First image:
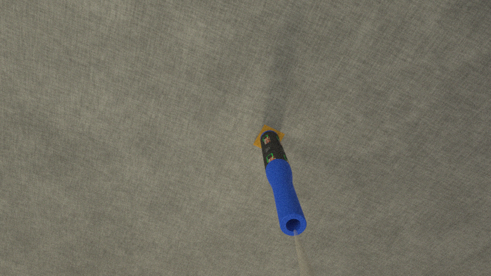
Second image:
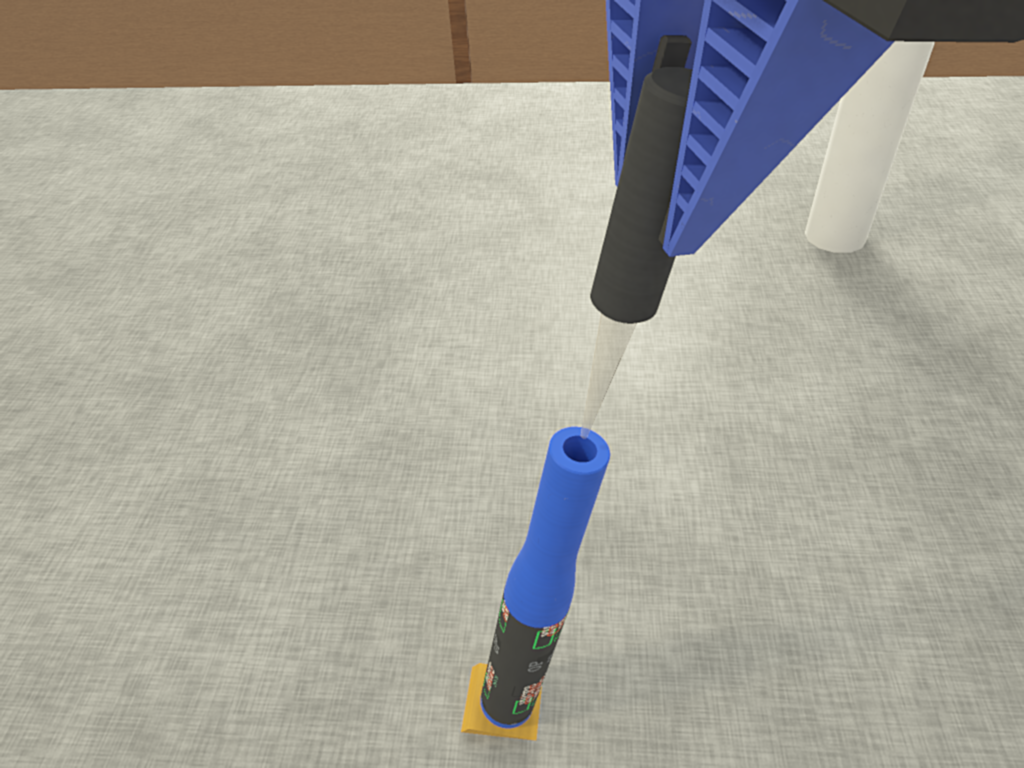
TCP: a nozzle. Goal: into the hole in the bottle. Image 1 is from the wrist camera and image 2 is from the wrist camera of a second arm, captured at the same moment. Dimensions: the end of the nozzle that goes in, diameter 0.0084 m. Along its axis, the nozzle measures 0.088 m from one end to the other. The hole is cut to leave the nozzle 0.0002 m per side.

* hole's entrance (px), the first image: (293, 225)
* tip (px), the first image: (295, 230)
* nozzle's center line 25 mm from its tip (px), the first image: (305, 265)
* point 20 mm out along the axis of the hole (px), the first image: (300, 250)
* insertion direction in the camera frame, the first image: [0.01, -0.32, 0.95]
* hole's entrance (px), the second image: (580, 448)
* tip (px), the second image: (583, 435)
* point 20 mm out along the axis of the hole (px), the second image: (596, 393)
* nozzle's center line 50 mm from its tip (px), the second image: (632, 271)
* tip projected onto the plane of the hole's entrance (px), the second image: (580, 448)
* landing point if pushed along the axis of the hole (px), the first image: (293, 225)

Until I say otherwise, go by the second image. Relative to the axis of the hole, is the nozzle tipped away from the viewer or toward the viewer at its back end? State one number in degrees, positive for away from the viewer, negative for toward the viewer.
-0.4

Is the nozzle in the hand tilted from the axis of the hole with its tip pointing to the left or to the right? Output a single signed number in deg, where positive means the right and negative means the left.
-0.3

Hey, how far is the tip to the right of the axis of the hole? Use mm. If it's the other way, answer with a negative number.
0
